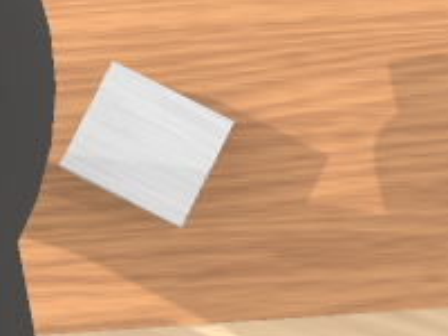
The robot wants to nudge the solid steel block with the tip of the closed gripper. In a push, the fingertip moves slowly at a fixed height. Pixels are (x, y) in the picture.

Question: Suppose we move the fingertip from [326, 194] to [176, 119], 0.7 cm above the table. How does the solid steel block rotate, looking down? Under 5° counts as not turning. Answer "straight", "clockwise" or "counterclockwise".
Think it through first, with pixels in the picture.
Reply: In the picture, it goes mostly left.
The center of mass is at [148, 147].
The push's line passes above the center of mass.
Pushing left, above the center of mass, turns it counterclockwise.
Answer: counterclockwise
